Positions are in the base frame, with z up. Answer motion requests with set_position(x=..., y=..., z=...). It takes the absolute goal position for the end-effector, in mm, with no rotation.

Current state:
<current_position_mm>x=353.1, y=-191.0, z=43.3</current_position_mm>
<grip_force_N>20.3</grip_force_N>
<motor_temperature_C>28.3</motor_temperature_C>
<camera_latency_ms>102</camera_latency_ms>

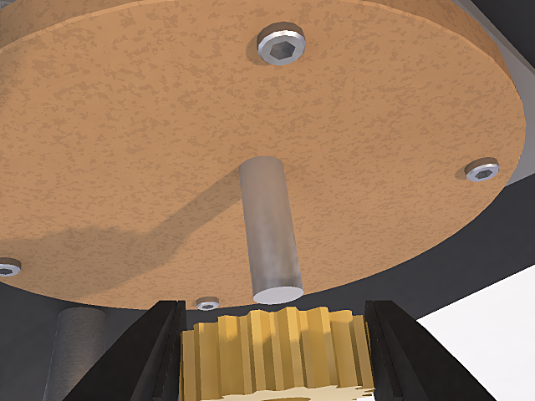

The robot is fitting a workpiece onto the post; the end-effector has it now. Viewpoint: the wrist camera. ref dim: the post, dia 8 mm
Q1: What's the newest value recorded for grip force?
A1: 20.3 N

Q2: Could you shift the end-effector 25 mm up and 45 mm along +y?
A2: set_position(x=353.1, y=-146.0, z=68.3)
